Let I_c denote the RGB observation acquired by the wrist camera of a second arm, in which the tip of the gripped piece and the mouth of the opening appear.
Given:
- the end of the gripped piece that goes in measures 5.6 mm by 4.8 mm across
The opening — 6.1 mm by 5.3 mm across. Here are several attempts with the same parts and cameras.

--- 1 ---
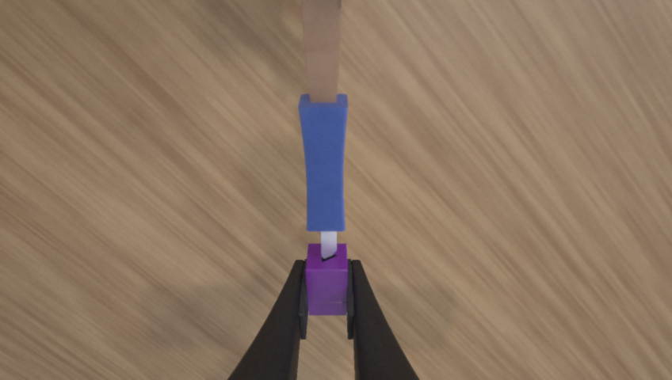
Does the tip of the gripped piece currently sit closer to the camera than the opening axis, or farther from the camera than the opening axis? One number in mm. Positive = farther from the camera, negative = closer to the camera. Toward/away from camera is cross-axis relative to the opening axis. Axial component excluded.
0.0
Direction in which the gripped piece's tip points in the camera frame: [0.00, 0.82, 0.57]

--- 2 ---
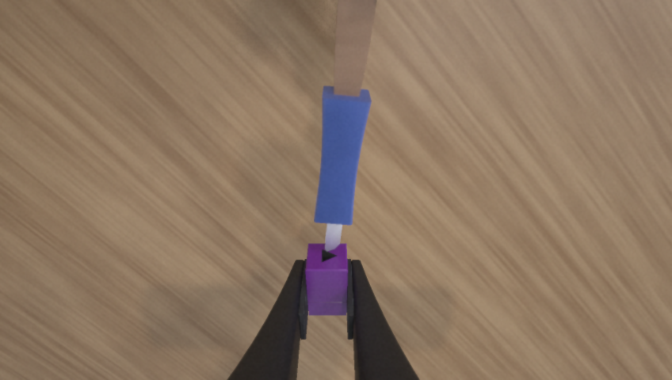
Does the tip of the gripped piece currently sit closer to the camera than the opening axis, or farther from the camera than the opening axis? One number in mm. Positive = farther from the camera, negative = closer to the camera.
1.9
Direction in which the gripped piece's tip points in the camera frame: [-0.09, 0.82, 0.57]

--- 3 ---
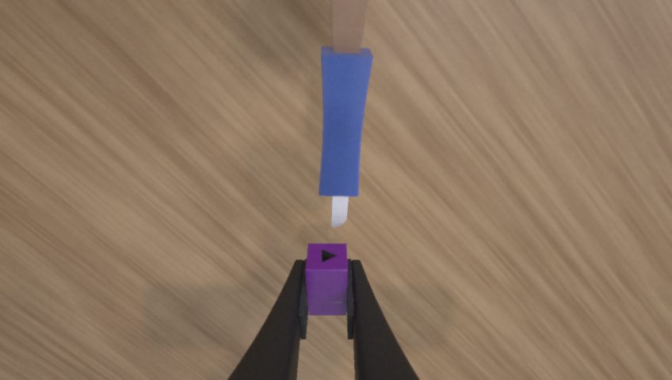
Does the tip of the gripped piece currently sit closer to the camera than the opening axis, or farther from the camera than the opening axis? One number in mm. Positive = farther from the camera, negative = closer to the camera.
2.9
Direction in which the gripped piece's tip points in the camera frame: [-0.04, 0.82, 0.57]

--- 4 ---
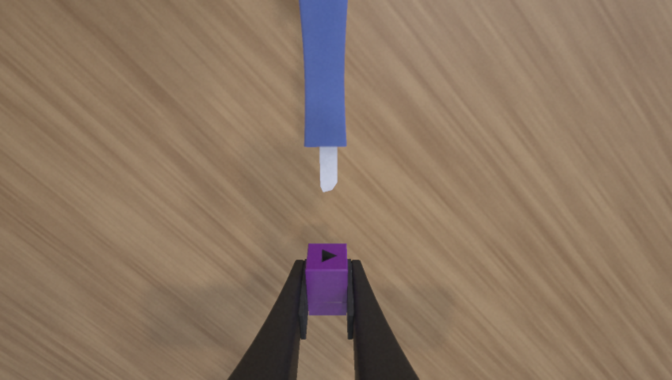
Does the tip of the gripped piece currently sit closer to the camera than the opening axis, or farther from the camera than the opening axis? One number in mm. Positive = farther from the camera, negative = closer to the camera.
3.8
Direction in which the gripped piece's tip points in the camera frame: [0.00, 0.91, 0.42]

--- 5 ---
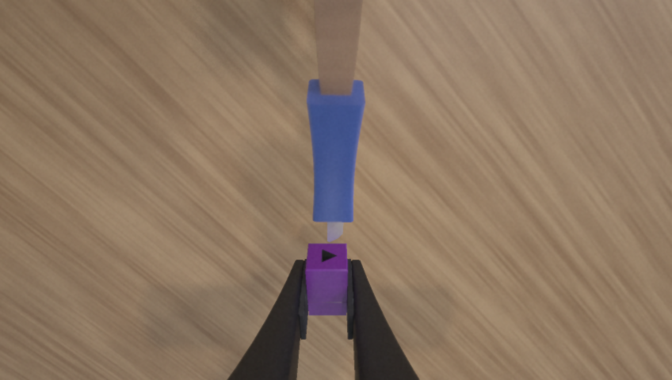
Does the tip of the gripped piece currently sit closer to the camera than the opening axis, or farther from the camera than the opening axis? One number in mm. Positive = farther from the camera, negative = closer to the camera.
1.1
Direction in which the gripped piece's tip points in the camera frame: [-0.02, 0.68, 0.73]

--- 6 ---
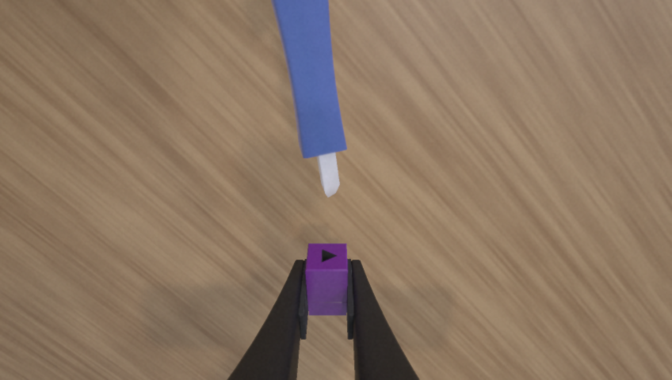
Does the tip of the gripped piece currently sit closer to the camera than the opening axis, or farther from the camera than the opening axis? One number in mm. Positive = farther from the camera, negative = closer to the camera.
0.1
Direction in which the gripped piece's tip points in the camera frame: [0.12, 0.84, 0.52]

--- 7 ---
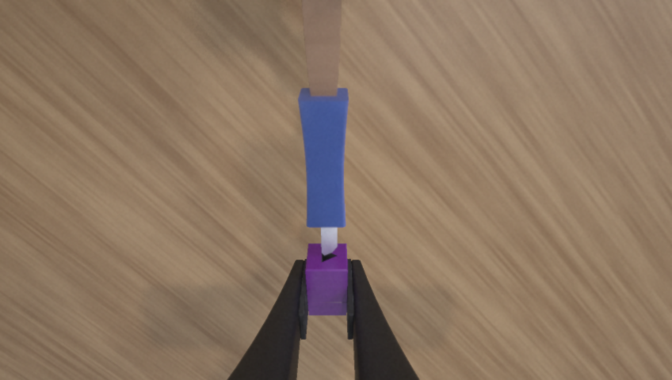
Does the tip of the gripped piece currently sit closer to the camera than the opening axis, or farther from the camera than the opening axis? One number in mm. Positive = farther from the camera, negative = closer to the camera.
0.0
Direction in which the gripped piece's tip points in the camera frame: [0.00, 0.82, 0.57]

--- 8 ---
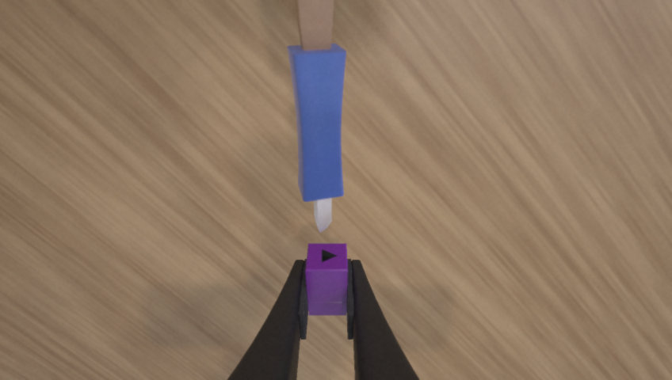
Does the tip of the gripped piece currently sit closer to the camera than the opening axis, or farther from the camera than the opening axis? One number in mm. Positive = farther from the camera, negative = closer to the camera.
0.0
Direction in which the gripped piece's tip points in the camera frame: [0.00, 0.82, 0.57]
